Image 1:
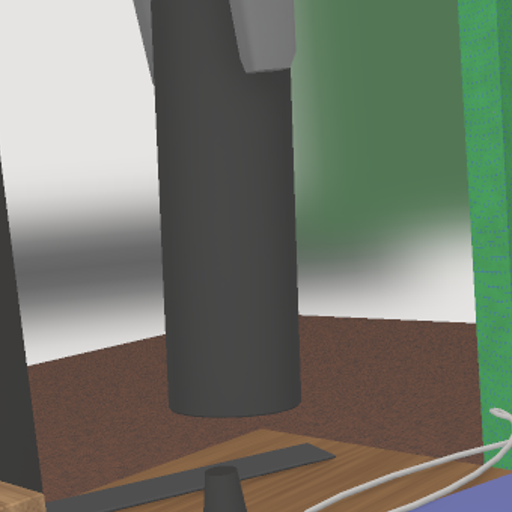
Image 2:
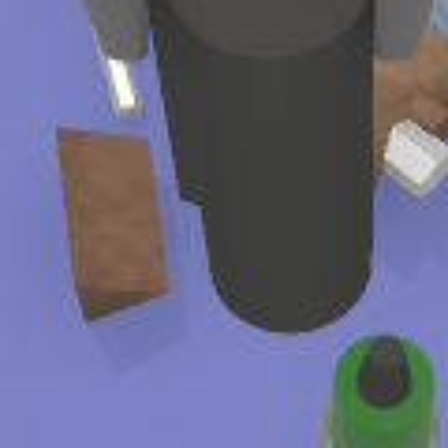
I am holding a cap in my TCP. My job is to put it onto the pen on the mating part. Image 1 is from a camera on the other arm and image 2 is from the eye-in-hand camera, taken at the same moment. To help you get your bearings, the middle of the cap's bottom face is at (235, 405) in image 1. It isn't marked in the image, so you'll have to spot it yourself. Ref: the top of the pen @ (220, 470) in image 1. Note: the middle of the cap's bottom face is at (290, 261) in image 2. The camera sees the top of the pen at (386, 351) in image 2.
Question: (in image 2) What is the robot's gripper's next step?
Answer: Tilt the cap's back end 4 degrees closer to the camera, pivoting on its bottom. Shift the cap 11.2 mm right and 9.0 mm closer to the camera. Then guide it straight on.
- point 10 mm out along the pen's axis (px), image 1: (213, 394)
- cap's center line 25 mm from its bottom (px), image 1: (228, 228)
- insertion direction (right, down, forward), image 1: [0.09, 0.99, 0.14]
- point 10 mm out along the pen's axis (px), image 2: (389, 319)
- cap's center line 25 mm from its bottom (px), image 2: (282, 149)
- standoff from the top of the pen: 4.9 mm
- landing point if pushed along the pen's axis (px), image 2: (291, 278)
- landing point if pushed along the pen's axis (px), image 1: (238, 438)

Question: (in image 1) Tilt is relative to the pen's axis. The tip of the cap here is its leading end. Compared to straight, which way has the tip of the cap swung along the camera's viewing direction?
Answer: Toward the camera

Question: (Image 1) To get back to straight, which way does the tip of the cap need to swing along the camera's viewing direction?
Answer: Away from the camera

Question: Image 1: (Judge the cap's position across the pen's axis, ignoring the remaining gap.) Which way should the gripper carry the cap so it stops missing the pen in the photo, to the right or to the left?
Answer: It should carry it to the left.

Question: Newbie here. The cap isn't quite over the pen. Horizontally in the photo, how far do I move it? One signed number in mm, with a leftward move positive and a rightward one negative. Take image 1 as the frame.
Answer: +2.8 mm
